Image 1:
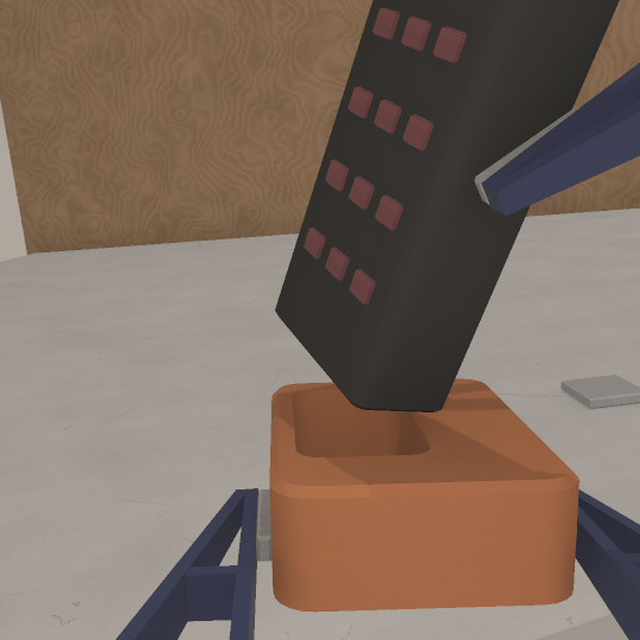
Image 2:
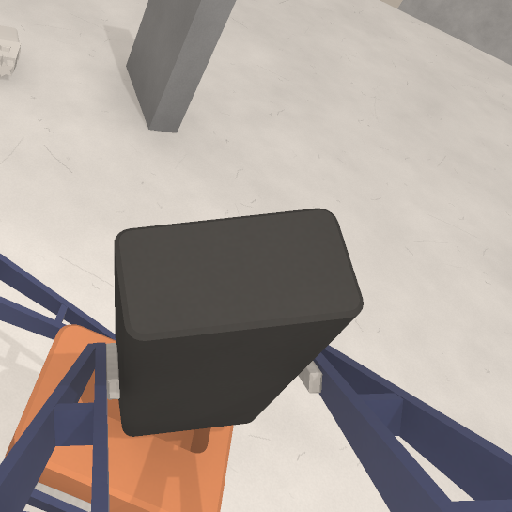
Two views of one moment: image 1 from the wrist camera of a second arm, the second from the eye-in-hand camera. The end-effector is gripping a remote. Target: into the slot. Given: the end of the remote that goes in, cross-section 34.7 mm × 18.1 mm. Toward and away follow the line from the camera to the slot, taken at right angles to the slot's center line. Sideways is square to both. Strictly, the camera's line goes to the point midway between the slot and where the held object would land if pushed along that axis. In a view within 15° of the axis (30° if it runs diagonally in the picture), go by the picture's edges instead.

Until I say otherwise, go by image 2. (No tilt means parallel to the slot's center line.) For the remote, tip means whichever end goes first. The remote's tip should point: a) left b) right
a
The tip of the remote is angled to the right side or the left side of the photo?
It is angled to the right side.
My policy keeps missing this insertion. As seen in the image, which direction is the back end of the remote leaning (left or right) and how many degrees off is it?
Left, 5 degrees
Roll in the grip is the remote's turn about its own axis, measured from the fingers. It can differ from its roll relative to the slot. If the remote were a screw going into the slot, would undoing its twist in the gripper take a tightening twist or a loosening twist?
It would take a tightening twist of 5 degrees.
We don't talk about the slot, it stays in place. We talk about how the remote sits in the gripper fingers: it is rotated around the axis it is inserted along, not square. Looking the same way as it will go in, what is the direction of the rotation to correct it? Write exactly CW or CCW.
CW
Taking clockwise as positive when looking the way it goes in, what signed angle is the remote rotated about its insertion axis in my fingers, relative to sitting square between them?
-5°
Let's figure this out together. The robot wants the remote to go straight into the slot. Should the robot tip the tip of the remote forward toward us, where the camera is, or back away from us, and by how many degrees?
Forward toward us, 21 degrees.
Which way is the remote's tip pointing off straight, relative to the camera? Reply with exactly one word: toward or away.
away
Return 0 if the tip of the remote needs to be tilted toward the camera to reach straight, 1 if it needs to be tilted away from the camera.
0
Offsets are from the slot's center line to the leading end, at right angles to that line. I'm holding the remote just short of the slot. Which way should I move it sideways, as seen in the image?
Left.
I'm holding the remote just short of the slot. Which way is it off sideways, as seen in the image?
Right.
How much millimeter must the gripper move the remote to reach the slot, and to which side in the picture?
6.6 mm to the left
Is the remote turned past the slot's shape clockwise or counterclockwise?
counterclockwise
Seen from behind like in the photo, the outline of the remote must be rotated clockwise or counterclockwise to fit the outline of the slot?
clockwise
